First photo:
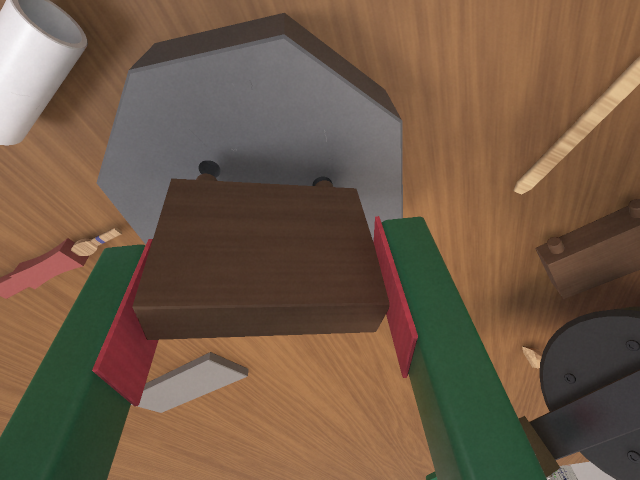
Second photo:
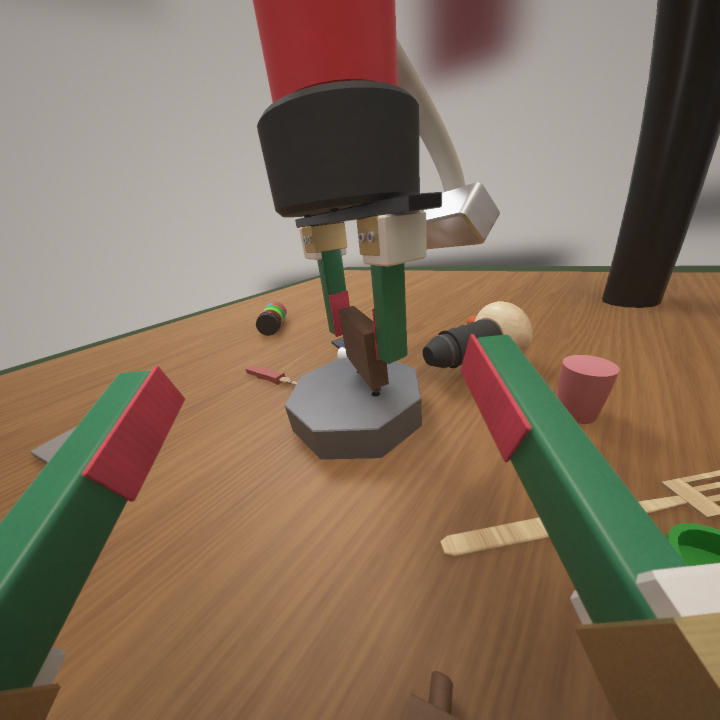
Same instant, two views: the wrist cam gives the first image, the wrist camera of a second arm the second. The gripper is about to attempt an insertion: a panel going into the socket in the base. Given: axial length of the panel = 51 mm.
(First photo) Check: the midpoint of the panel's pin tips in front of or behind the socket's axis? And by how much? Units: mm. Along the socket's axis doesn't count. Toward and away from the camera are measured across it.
0.0 mm
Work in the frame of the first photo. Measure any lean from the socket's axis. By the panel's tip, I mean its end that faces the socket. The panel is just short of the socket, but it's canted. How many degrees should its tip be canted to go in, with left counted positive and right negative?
-3°
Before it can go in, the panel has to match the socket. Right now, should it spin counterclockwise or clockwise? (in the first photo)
clockwise
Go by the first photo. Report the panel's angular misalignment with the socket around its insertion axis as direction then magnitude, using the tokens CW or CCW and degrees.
CCW 3
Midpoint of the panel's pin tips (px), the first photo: (267, 184)
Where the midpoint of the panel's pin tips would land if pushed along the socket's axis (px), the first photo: (267, 177)
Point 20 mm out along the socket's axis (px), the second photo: (364, 359)
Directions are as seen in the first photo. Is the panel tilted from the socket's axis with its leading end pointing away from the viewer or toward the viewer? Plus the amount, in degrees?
Toward, 1°
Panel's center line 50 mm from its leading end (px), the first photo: (270, 319)
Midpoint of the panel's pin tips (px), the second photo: (367, 377)
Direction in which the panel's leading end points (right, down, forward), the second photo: [0.14, 0.85, 0.51]
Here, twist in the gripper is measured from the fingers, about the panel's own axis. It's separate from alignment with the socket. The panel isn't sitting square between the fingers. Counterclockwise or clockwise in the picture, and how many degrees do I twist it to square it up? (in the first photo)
Counterclockwise, 13°
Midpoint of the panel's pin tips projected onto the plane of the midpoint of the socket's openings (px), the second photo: (367, 381)
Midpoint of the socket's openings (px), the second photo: (367, 381)
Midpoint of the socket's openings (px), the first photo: (267, 177)
